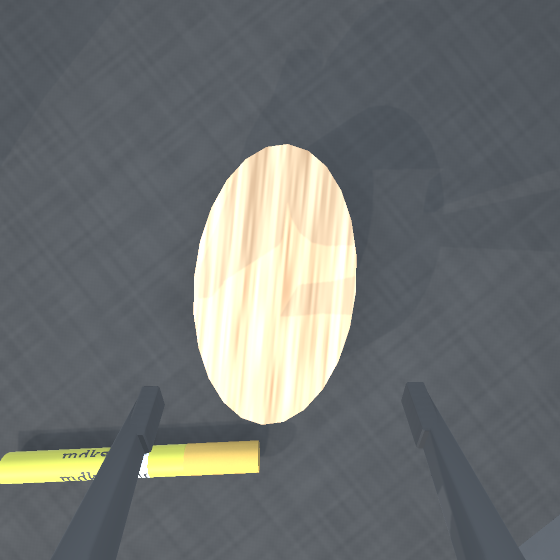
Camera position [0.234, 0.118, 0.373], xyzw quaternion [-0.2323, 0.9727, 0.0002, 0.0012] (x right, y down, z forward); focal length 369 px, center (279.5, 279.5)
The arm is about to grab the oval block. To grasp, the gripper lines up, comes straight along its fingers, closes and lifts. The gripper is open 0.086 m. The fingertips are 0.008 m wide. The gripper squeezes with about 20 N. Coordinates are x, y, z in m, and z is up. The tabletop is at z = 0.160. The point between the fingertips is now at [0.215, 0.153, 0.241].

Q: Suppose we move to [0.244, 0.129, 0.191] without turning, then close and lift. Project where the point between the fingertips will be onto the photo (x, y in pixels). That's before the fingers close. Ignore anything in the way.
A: [253, 291]

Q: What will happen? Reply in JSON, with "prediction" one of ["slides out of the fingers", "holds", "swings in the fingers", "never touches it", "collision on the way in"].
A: {"prediction": "collision on the way in"}

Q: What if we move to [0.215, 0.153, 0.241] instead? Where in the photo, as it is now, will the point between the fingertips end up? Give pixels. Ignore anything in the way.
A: [283, 392]

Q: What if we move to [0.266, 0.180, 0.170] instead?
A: [178, 354]
